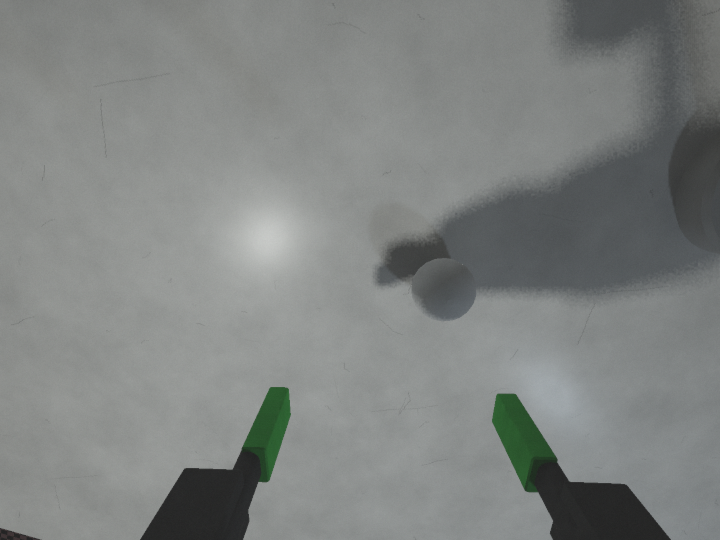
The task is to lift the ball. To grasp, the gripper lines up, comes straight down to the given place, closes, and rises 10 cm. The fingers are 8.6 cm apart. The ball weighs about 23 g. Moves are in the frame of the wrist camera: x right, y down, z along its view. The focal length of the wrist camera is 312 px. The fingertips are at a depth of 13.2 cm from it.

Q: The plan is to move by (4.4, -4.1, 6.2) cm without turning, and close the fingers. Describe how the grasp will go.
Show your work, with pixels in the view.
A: Open fingertips: (382, 293) and (522, 296)
Their height above the table: 3.5 cm
Way in: clear.
The fingers overlap it by 0.6 cm from their tips.
They meet a corner or a slope.
That's too steep for friction to hold.
Answer: It slips out of the fingers as they lift.
